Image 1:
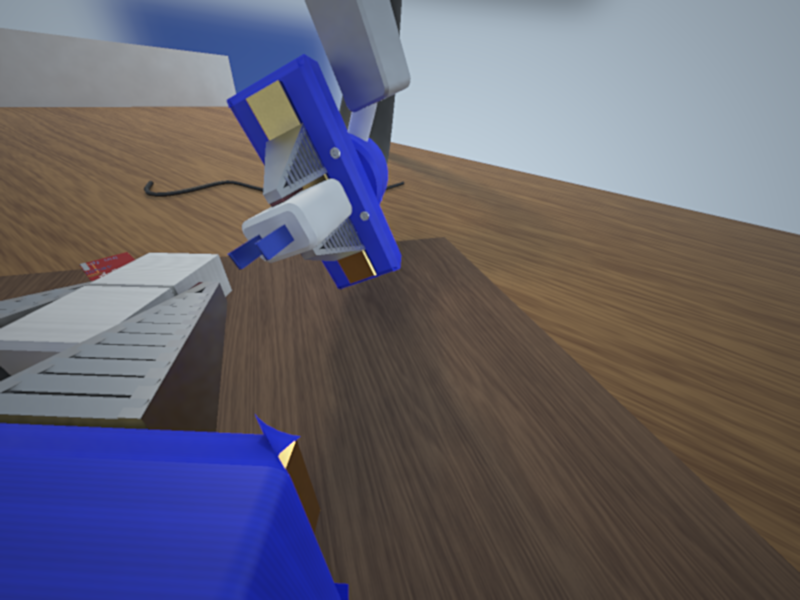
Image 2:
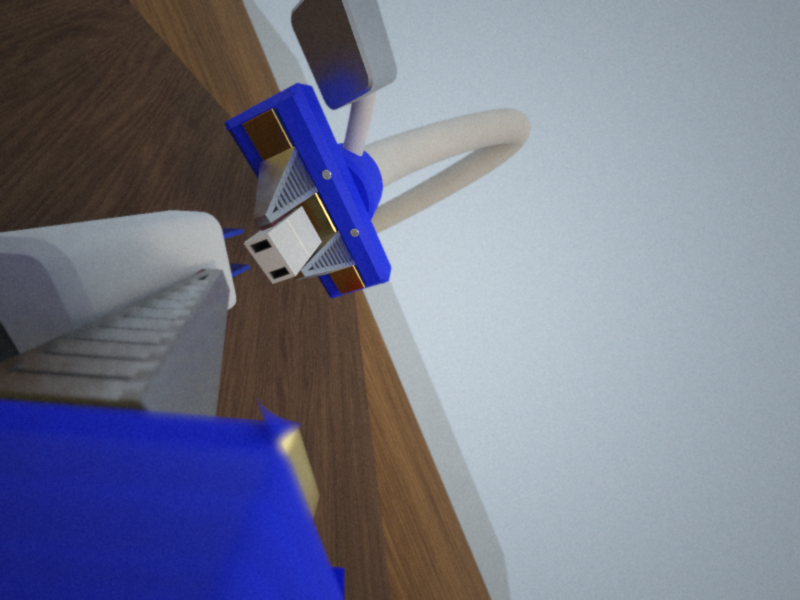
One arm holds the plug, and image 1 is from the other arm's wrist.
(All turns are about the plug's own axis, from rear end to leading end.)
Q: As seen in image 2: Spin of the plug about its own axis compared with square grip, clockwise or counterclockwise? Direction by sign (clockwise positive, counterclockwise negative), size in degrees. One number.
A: 0.1

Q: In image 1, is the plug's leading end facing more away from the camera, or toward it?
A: toward
